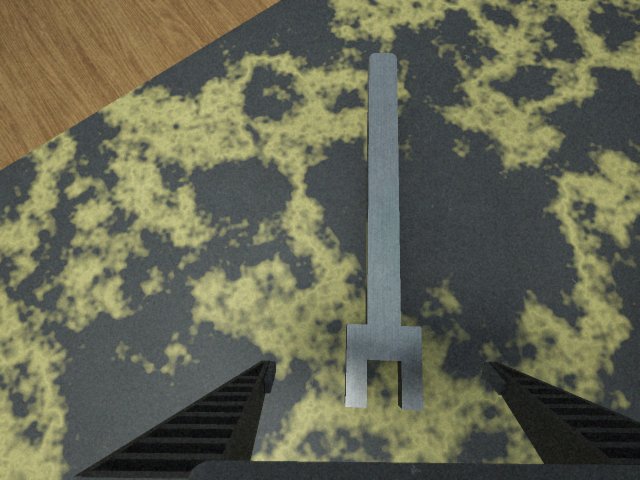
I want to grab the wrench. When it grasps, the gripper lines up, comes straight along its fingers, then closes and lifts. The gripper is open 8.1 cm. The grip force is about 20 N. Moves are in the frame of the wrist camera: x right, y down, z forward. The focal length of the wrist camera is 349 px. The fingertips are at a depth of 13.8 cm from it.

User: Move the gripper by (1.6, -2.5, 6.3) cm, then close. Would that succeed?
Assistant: Yes

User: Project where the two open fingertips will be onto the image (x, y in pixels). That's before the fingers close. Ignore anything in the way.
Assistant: (318, 283) and (459, 284)

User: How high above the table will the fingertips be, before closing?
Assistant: 0.6 cm
